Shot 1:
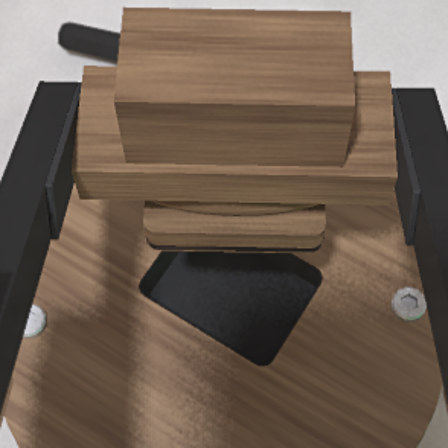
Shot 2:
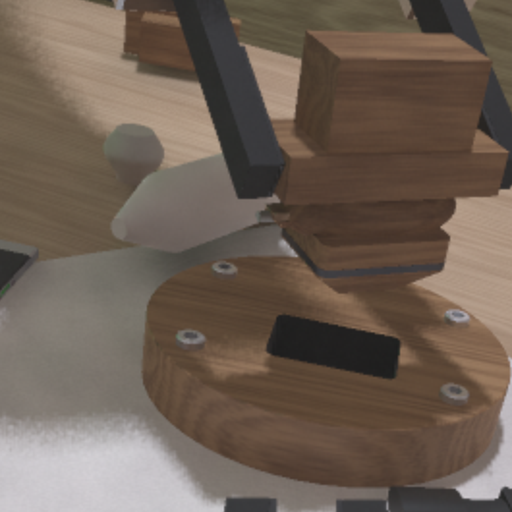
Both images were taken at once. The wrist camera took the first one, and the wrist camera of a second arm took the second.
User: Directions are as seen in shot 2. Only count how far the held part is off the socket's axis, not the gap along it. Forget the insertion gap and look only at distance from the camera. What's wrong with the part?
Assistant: Too close to the camera.
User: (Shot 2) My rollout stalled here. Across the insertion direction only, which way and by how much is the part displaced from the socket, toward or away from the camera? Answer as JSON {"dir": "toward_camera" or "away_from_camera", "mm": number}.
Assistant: {"dir": "toward_camera", "mm": 6.7}
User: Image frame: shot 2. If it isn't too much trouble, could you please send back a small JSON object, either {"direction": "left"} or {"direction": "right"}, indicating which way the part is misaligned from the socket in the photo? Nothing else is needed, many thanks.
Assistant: {"direction": "right"}
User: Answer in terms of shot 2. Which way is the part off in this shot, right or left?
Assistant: It's off to the right.
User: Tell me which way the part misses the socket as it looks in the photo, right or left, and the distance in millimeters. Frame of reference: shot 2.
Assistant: Right, 2.0 millimeters
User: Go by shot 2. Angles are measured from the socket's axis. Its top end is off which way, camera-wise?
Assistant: Toward the camera.
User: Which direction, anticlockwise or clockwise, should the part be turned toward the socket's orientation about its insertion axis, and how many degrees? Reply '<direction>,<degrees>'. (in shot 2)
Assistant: clockwise,31.4
